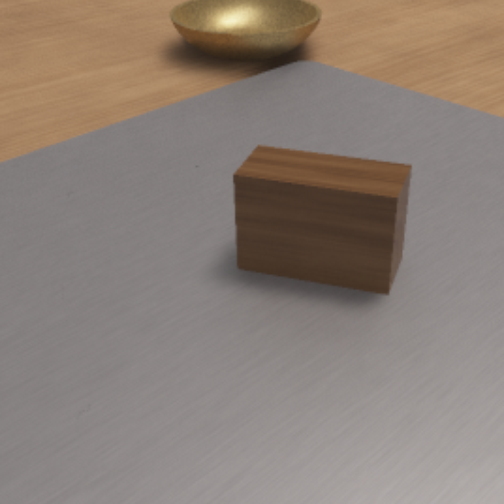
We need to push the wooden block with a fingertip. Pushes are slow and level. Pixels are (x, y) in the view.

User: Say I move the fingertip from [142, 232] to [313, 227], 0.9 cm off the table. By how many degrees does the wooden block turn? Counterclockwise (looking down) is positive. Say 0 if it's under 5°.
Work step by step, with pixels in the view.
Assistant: In the view, it goes mostly right.
The center of mass is at [322, 218]. Projected to the push's height, it's at [321, 241].
The push's line passes above the center of mass.
Pushing right, above the center of mass, turns it clockwise.
Answer: -24
